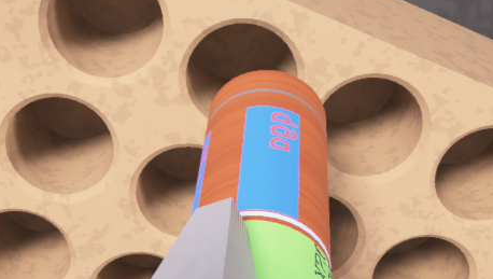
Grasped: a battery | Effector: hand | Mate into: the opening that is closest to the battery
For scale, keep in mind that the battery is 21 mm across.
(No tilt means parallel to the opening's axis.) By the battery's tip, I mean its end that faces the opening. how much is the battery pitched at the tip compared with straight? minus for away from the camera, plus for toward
+8°

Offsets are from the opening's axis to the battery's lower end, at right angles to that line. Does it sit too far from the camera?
Yes.

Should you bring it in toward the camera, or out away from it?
In toward the camera

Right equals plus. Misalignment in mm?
3.8 mm

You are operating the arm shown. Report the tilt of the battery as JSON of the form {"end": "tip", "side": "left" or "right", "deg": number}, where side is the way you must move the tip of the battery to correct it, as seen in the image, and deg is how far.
{"end": "tip", "side": "left", "deg": 6}

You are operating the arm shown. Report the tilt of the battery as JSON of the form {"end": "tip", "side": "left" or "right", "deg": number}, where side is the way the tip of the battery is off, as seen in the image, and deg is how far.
{"end": "tip", "side": "right", "deg": 6}
